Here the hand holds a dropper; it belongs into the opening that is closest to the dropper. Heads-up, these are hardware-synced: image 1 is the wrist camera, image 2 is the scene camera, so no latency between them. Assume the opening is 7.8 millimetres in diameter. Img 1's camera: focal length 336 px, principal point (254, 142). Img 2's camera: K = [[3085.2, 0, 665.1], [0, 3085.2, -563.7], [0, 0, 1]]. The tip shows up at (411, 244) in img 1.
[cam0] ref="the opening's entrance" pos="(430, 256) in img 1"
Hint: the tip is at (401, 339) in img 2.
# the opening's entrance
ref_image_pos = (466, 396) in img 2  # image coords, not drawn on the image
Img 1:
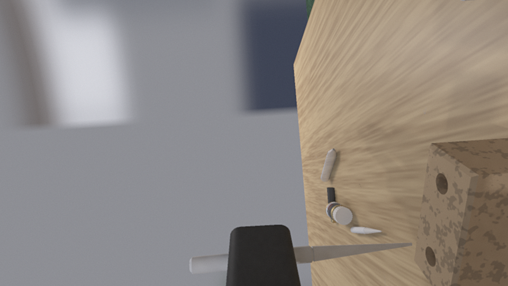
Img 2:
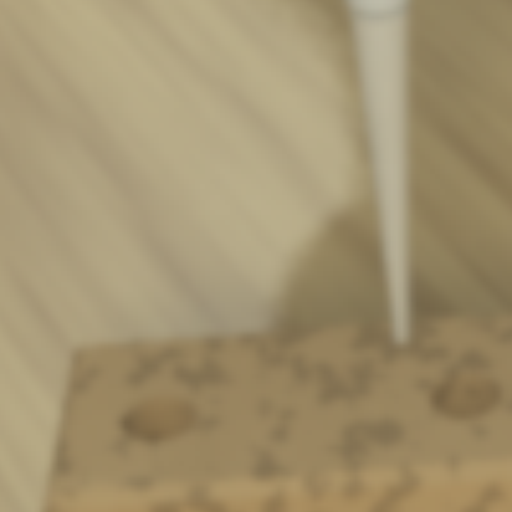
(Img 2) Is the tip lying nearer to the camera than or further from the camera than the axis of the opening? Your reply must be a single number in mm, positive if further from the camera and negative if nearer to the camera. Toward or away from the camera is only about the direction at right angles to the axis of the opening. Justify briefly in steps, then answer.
Img 2: tip at (401, 339), opening at (466, 396)
Img 1: tip at (411, 244), opening at (430, 256)
Let g be the gap along the axis, d the offset away from img 2's camera, and s the offset to the right in img 2
s ≈ -6.3 mm
In img 2 it looks 6.4 mm out along the axis: 0.81 g + 0.59 d + 0.01 s = 6.4
In img 1 it looks 5.6 mm out along the axis: 0.9 g - 0.34 d + 0.26 s = 5.6
Solving: g = 8.0 mm, d = -0.1 mm
=> -0.1
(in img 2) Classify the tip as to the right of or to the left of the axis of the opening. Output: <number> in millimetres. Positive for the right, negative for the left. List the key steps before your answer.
Tip at (401, 339), opening at (466, 396)
Gap along the axis ≈ 8.0 mm
Pushed straight in, it lands at (407, 403)
Its miss has a component of 59.7 px to the left
Scale that way ≈ 9.46 px/mm
Offset = 59.7 / 9.46 = 6.3 mm
=> -6.3
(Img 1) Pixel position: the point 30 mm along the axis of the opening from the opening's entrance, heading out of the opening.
(355, 261)
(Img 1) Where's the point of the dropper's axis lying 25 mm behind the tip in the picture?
(348, 250)
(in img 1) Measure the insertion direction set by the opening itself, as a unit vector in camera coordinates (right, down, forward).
[1.00, -0.07, 0.01]
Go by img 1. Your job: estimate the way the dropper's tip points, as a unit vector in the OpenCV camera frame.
[1.00, -0.09, 0.03]
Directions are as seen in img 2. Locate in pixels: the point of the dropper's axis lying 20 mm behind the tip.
(390, 171)
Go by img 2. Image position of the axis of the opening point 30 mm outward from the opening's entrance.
(447, 151)
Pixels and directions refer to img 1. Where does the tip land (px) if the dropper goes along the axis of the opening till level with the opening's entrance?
(431, 242)
